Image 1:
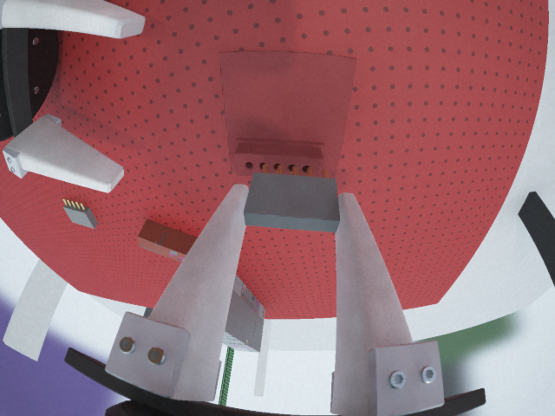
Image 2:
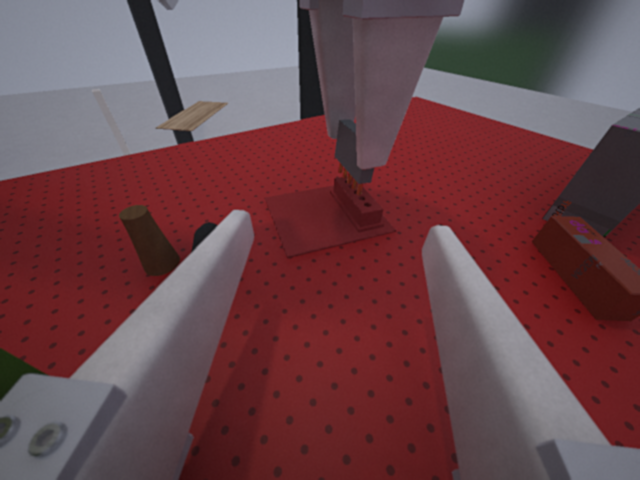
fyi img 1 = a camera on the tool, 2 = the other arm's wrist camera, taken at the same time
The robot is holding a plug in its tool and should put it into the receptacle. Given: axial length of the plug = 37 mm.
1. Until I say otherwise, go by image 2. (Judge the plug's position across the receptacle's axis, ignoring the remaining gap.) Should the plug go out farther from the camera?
No
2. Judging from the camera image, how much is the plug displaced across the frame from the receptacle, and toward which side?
7 mm toward the left
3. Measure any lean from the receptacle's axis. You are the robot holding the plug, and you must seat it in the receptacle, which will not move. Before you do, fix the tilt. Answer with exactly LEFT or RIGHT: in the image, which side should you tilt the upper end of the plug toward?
LEFT
